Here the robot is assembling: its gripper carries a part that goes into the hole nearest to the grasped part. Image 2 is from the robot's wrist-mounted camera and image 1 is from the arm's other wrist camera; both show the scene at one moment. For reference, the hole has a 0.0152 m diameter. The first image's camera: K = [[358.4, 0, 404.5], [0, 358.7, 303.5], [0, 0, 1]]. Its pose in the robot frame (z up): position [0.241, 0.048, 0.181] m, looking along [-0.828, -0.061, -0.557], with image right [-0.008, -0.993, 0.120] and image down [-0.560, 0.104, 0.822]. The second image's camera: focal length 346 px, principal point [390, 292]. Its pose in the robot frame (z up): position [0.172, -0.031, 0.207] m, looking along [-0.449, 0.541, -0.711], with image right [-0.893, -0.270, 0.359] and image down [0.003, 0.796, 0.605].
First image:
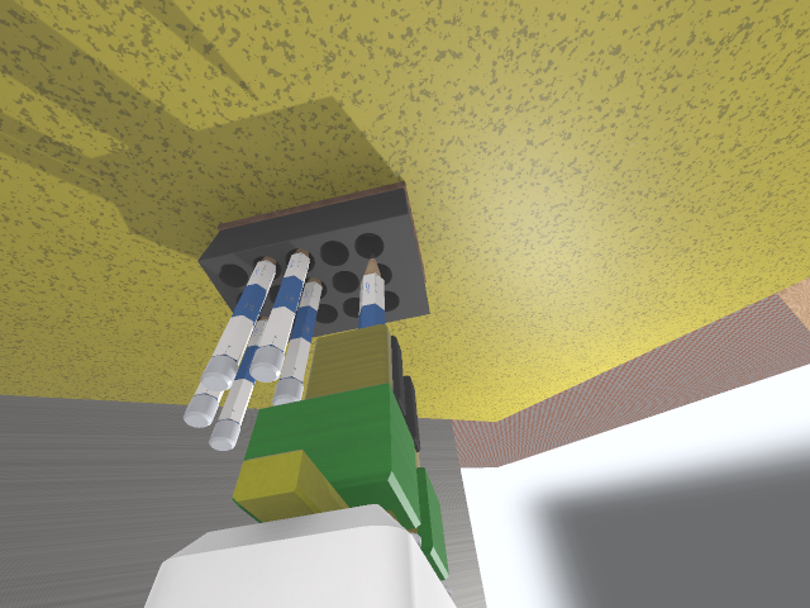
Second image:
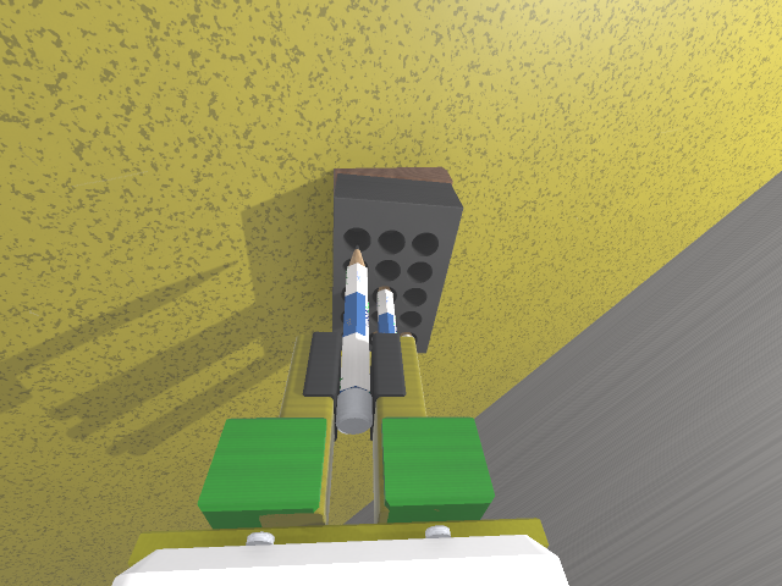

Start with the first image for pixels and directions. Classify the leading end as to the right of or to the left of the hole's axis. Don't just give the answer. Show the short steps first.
Leading end at [372, 254], hole at [369, 246]
Gap along the axis ≈ 9.0 mm
Pushed straight in, it lands at [372, 245]
Its miss has a component of 3.7 px to the right
Scale that way ≈ 1.95 px/mm
Offset = 3.7 / 1.95 = 1.9 mm
=> right

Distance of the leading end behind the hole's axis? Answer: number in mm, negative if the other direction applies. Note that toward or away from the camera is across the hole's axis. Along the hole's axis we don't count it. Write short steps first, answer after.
The first image: leading end at [372, 254], hole at [369, 246]
The second image: leading end at [357, 245], hole at [356, 240]
Let g be the gap along the axis, d the offset away from the first image's camera, and s the offset to the right in the first image
s ≈ 1.9 mm
In the first image it looks 4.1 mm out along the axis: 0.49 g + 0.87 d - 0.01 s = 4.1
In the second image it looks 0.2 mm across the axis (right is positive): 0.95 d + 0.31 s = 0.2
Solving: g = 9.1 mm, d = -0.4 mm
=> -0.4
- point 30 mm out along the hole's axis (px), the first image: [368, 279]
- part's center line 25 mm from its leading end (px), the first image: [372, 284]
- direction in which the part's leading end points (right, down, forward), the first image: [-0.06, -0.63, 0.78]
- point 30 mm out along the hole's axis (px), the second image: [356, 272]
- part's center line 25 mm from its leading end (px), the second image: [356, 273]
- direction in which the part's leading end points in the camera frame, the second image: [-0.07, -0.62, 0.78]
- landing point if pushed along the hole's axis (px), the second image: [357, 237]
